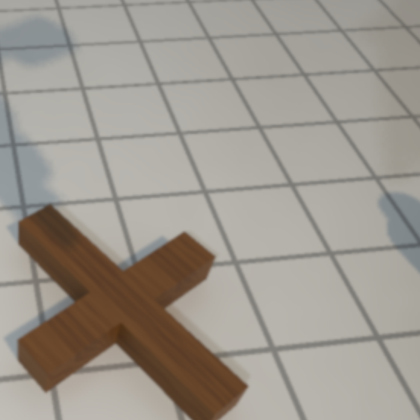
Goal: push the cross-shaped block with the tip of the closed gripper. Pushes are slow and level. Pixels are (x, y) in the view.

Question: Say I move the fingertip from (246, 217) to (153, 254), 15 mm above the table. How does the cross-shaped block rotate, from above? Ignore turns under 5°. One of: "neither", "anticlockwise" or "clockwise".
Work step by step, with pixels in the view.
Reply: In the view, it goes mostly left.
The center of mass is at (119, 306). Projected to the push's height, it's at (120, 301).
The push's line passes above the center of mass.
Pushing left, above the center of mass, turns it counterclockwise.
Answer: anticlockwise
